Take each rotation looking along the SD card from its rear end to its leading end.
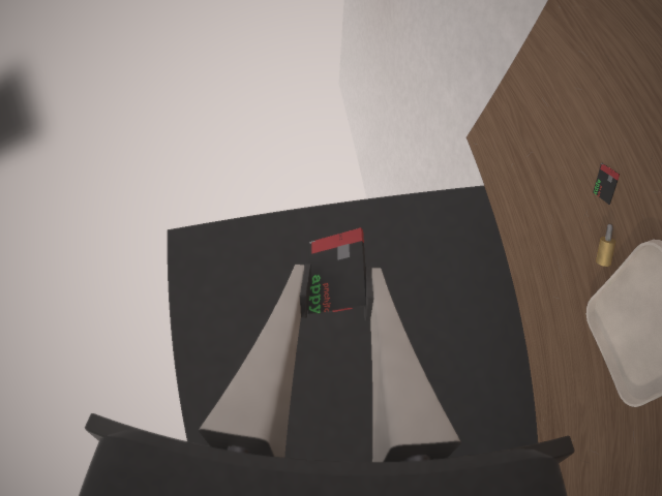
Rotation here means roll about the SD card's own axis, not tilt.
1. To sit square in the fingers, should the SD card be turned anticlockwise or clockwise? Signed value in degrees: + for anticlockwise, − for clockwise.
-28

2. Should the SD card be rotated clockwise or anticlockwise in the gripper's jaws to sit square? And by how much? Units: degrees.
clockwise, 28 deg
